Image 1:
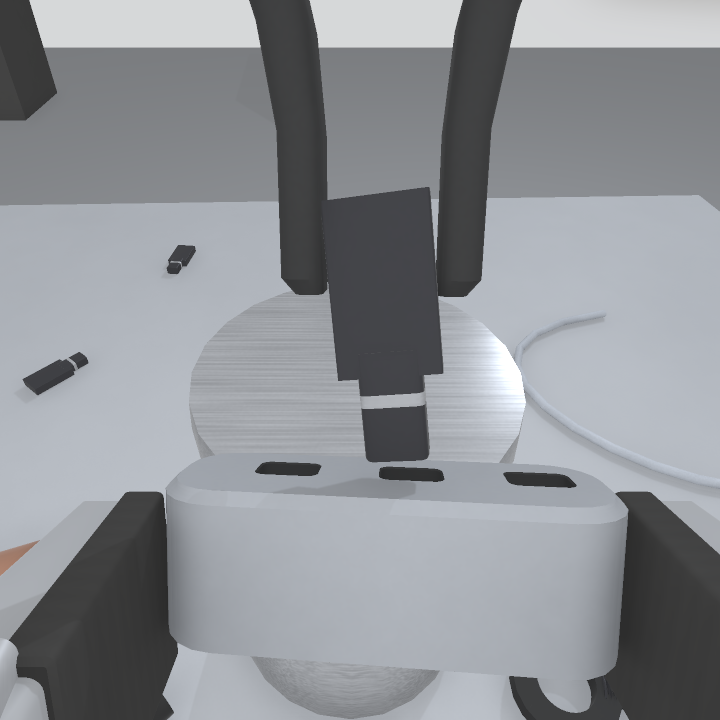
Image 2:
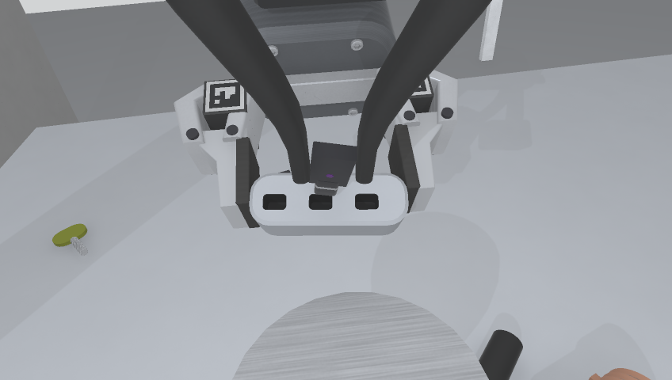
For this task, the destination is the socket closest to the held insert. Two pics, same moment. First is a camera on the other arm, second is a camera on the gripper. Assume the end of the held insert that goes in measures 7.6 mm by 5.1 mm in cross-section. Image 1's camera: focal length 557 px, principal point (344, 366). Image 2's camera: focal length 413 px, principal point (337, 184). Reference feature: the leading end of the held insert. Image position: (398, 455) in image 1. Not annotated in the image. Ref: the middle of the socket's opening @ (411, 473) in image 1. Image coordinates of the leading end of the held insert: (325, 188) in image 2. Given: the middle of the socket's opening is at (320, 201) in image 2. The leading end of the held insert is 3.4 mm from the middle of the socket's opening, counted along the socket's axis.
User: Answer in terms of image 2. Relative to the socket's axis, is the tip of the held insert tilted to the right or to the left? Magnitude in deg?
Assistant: 6.5° left

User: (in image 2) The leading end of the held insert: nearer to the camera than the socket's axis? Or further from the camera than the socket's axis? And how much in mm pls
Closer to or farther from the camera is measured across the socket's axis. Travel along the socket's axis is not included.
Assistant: 3.5 mm further
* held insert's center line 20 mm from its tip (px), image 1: (384, 291)
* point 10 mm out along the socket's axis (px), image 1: (413, 397)
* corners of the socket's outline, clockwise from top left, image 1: (381, 466), (440, 469), (443, 481), (380, 478)
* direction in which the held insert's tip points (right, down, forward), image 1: [0.10, 0.99, 0.13]
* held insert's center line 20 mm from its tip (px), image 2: (331, 166)
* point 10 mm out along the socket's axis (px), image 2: (319, 193)
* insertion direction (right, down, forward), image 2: [0.00, 0.31, 0.95]
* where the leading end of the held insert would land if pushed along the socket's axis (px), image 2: (325, 191)
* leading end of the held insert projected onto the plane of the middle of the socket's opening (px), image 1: (397, 482)
